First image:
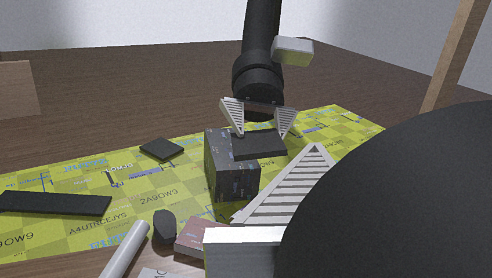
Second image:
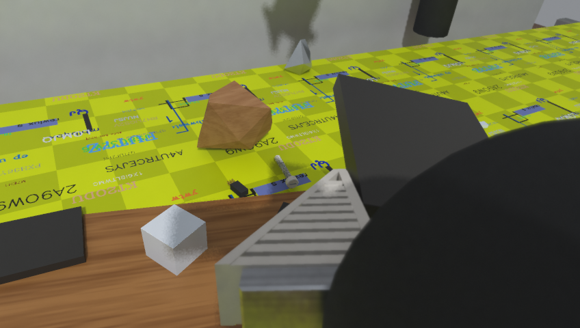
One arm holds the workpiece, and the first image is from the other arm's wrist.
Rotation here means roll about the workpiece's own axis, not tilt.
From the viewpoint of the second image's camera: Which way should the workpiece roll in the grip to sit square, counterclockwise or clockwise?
counterclockwise
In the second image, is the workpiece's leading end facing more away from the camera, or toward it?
away
